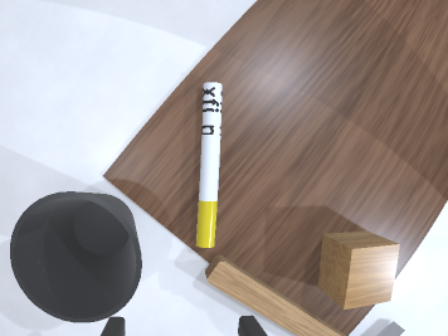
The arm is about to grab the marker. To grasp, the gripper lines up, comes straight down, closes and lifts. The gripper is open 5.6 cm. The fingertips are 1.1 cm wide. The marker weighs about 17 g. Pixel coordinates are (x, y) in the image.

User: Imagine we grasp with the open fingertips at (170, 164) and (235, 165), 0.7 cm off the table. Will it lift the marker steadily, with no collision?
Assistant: Yes
